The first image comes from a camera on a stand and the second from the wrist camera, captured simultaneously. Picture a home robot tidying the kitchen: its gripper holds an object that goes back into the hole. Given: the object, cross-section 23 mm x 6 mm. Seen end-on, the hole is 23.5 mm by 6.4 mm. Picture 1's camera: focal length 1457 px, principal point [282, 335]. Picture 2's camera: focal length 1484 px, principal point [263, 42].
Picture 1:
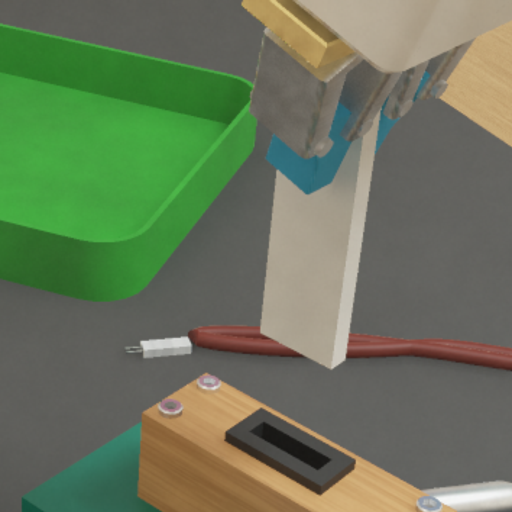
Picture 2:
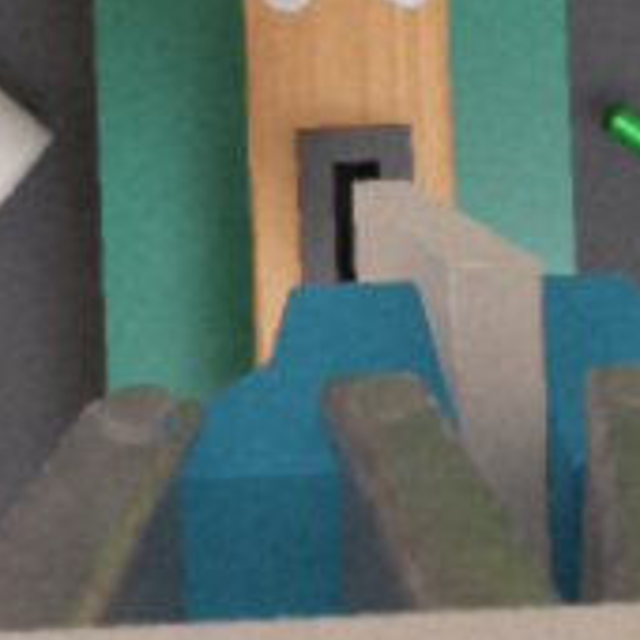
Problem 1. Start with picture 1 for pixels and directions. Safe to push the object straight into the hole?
Yes. It's lined up and straight, so guide it straight in.
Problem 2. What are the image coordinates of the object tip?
[302, 346]
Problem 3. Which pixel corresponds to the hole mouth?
[290, 445]
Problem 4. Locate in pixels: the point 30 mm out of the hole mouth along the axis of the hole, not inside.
[301, 353]
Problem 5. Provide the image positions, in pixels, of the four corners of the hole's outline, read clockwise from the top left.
[249, 431], [263, 421], [332, 459], [317, 470]
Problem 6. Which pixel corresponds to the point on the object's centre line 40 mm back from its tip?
[318, 209]
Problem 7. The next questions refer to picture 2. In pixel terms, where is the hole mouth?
[359, 248]
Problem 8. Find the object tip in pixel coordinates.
[383, 283]
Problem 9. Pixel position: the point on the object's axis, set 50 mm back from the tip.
[451, 374]
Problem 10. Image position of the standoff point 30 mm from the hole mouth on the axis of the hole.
[383, 281]
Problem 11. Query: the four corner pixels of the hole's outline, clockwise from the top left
[332, 162], [379, 160], [386, 335], [338, 337]
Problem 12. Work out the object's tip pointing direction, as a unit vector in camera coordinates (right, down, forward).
[-0.03, 0.02, 1.00]
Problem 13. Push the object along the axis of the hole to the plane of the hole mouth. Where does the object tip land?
[357, 248]
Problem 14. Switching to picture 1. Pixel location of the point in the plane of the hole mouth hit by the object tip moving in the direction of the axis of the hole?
[289, 445]
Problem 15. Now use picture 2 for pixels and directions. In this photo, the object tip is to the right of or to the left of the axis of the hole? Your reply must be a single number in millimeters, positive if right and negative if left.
0
